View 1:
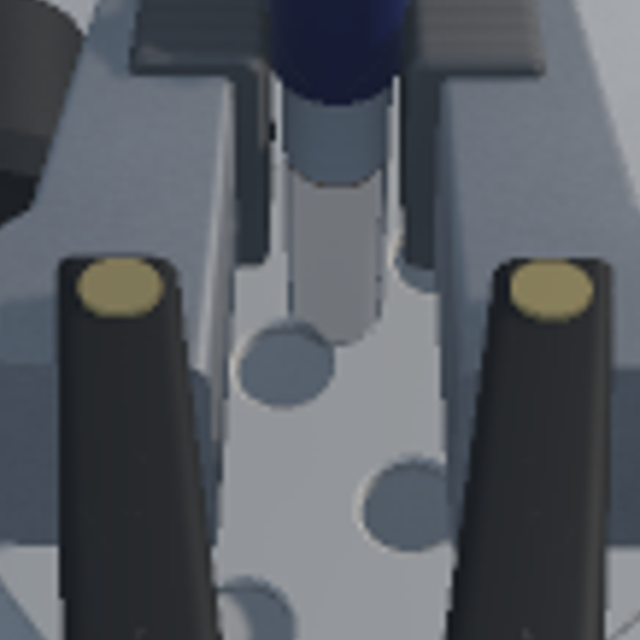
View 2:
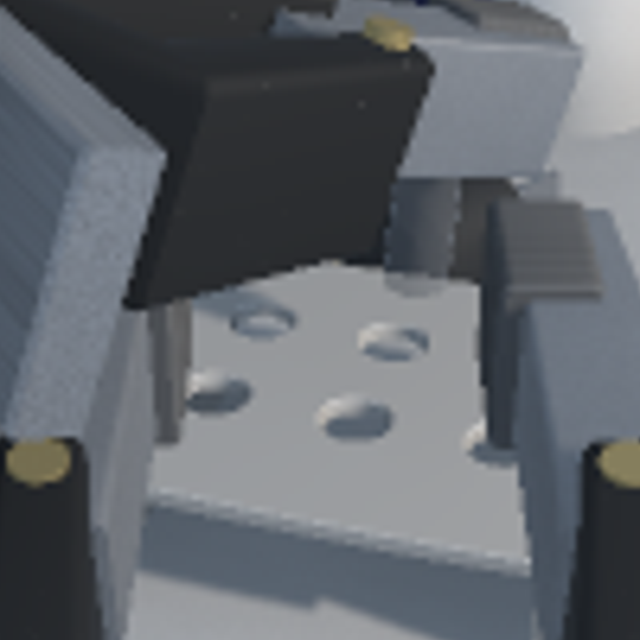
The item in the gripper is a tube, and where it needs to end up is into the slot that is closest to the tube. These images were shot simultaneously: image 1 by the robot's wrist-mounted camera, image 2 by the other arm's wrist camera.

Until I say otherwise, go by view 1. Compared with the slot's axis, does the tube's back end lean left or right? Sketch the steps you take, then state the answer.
Bottom at (335, 310)
30 mm back along its center line: (336, 94)
If it were straight, that would be at (306, 112)
The difference has a component of 32.9 px right
At about 13.67 px/mm, that's 32.9 / 13.67 = 2.4 mm
Its back end leans asin(2.4 / 30) = 5° that way, so its bottom points left
Answer: right
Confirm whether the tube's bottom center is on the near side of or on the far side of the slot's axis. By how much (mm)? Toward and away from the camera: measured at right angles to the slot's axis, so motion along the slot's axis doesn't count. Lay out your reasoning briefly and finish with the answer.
View 1: bottom at (335, 310), slot at (282, 363)
View 2: bottom at (414, 282), slot at (393, 341)
Let g be the gap along the axis, d the offset away from view 1's camera, and s the offset to the right in view 1
s ≈ 5.4 mm
In view 1 it looks 3.6 mm out along the axis: 0.47 g + 0.88 d - 0.03 s = 3.6
In view 2 it looks 7.5 mm out along the axis: 0.84 g + 0.4 d - 0.37 s = 7.5
Solving: g = 12.4 mm, d = -2.4 mm
Answer: 2.4 mm to the near side
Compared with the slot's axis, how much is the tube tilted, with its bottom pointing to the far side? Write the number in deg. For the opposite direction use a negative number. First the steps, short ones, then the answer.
If it were straight, the tube would be seen about 29° from end-on
It's seen about 32° from end-on
Its back end leans 32 - 29 = 3° to the far side, so its bottom points to the near side
Answer: -3
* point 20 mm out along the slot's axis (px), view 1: (260, 253)
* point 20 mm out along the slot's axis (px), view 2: (397, 210)
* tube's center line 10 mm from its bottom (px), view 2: (423, 215)
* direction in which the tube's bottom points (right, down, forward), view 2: [-0.09, 0.92, 0.38]
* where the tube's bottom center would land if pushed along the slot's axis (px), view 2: (411, 364)
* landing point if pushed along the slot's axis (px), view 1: (345, 375)
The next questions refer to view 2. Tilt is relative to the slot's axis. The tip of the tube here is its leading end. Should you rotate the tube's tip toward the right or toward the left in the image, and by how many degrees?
Toward the right, 5°
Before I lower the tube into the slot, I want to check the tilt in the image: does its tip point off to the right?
No
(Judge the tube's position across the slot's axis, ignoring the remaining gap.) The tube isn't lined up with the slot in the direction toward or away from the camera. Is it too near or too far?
Too near
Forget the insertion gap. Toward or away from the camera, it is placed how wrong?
Too much toward the camera
